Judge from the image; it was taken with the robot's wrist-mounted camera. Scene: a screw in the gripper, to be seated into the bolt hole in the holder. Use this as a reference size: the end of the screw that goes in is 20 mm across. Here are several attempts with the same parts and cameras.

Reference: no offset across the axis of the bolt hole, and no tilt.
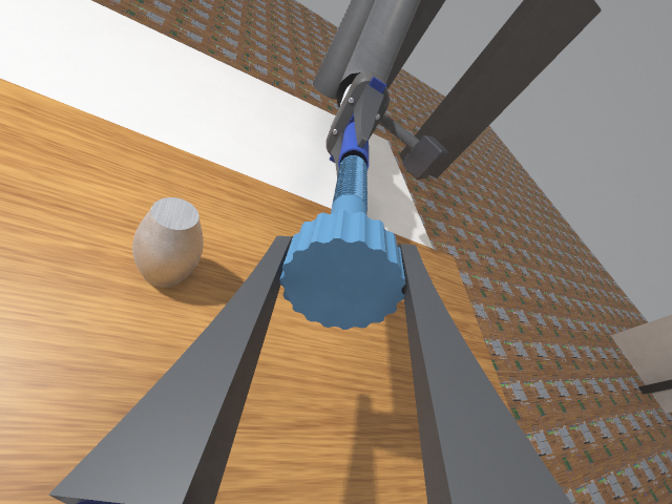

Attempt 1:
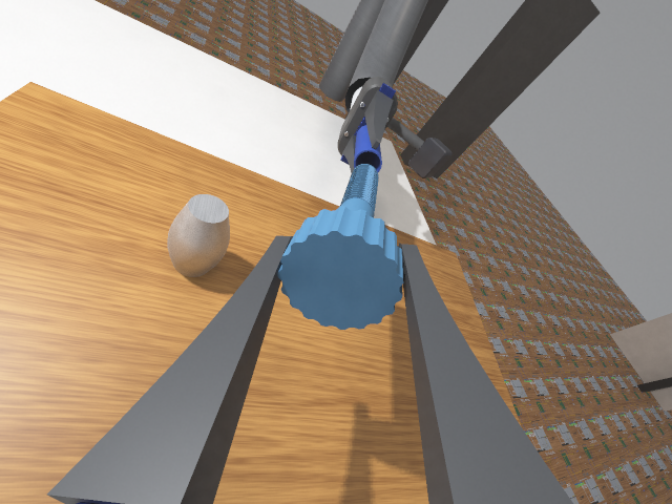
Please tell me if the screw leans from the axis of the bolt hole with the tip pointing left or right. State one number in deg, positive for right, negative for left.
4

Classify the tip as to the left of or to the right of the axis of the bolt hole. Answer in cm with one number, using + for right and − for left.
-0.2
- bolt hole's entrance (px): [367, 164]
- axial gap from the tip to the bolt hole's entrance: 3.1 cm
